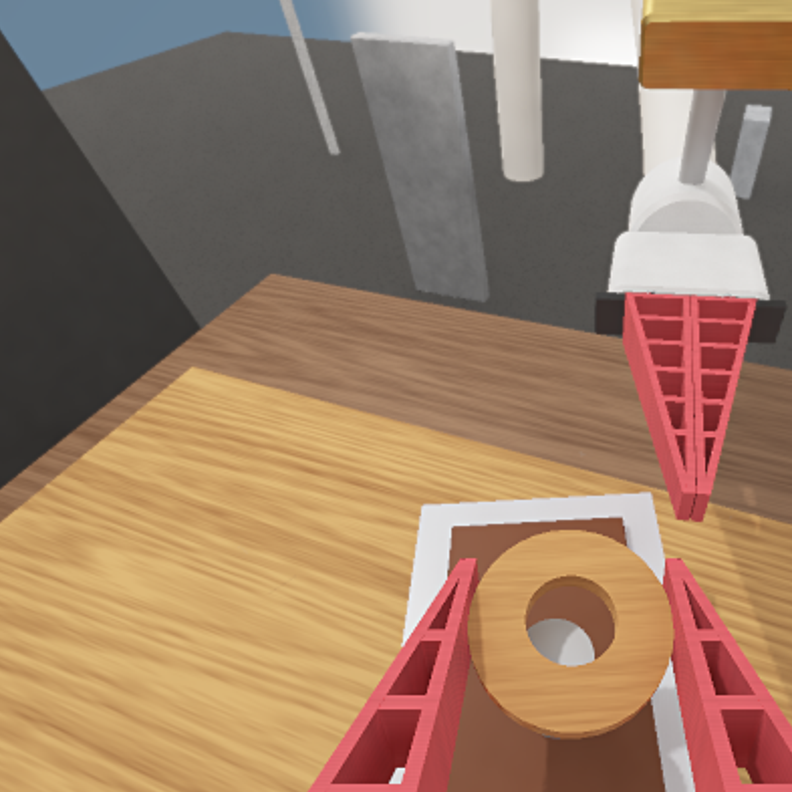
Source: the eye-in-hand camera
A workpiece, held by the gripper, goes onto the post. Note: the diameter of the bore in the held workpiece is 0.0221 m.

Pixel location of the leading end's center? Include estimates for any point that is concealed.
(570, 627)

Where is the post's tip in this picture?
(554, 658)

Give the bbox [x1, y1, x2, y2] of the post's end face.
[513, 618, 594, 701]

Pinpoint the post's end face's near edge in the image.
(555, 701)

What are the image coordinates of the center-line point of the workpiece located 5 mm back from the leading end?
(571, 619)

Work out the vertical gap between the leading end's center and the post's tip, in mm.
7.6 mm

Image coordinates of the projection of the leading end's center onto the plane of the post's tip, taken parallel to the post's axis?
(570, 638)

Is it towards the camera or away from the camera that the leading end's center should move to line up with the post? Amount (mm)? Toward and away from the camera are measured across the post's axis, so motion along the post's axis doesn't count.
towards, 4.7 mm

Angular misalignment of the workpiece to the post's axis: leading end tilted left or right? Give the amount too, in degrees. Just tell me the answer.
left, 2.4°
